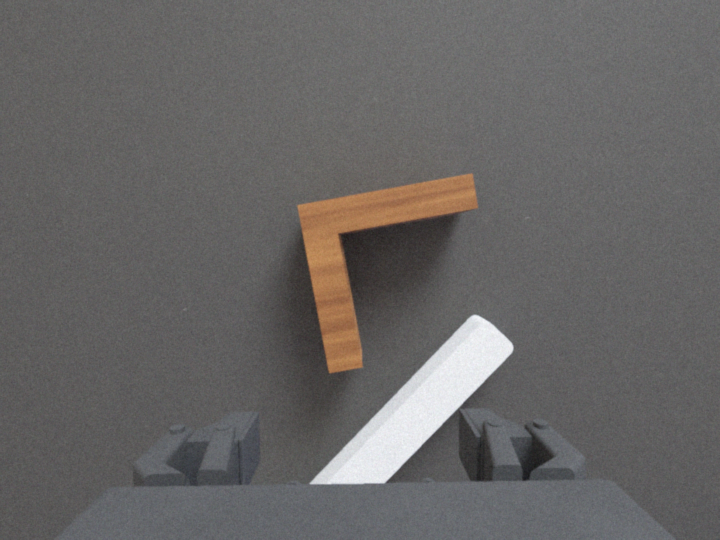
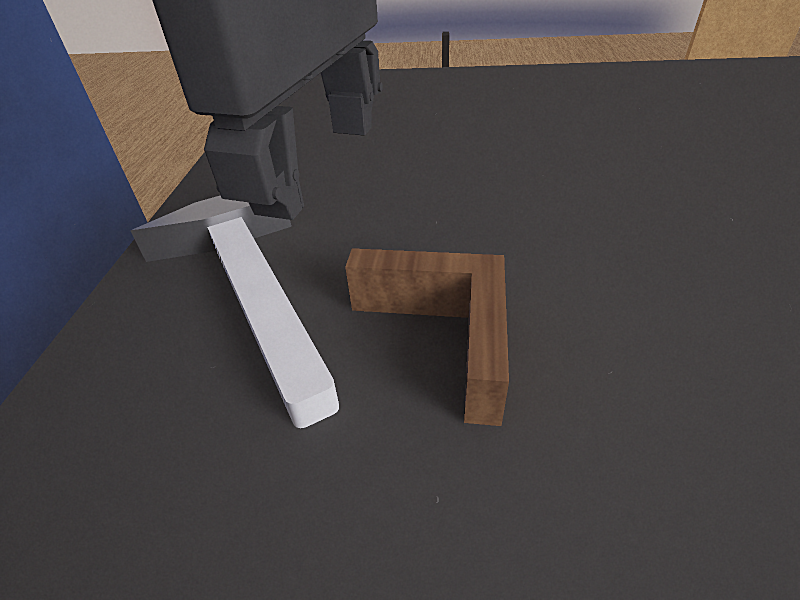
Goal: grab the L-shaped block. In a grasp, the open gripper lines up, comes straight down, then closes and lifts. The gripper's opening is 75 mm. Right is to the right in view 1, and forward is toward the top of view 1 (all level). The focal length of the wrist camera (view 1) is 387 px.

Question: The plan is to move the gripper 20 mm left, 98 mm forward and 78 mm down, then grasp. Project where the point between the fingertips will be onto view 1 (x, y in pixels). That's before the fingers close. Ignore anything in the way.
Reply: (322, 196)

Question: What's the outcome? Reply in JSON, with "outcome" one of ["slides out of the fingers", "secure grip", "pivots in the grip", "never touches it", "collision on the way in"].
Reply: {"outcome": "collision on the way in"}

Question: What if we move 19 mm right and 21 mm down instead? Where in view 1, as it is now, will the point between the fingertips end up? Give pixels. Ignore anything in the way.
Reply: (403, 410)

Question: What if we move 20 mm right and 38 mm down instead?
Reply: (400, 395)

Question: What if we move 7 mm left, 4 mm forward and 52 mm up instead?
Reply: (332, 523)

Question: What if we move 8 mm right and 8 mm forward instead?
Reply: (381, 413)

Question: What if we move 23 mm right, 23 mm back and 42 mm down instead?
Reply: (406, 437)

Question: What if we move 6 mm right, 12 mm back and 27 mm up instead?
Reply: (380, 516)

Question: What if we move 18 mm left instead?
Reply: (312, 434)

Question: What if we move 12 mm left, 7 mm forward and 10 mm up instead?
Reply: (326, 429)
